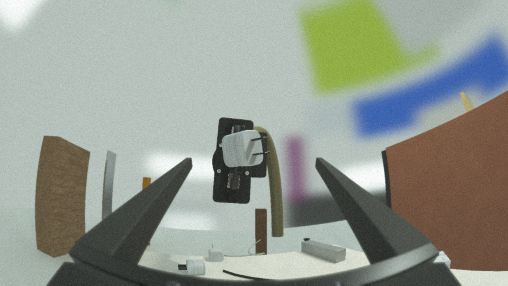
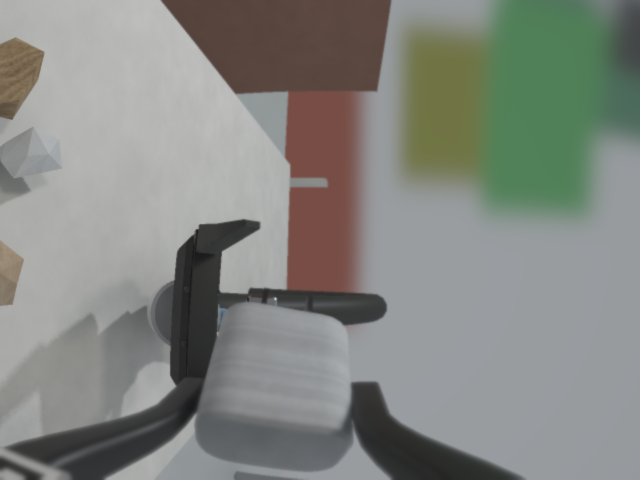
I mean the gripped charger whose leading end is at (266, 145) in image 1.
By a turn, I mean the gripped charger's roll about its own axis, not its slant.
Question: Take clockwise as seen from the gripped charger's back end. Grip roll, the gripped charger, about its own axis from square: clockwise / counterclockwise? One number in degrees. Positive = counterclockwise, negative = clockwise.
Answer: -14
